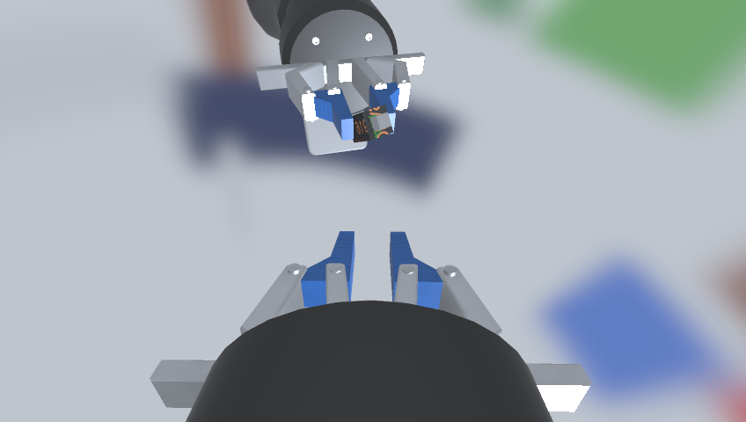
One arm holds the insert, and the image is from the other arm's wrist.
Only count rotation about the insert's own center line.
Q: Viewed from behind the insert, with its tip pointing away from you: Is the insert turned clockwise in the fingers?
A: yes
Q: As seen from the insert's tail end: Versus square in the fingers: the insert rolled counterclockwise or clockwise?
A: clockwise
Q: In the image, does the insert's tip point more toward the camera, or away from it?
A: toward
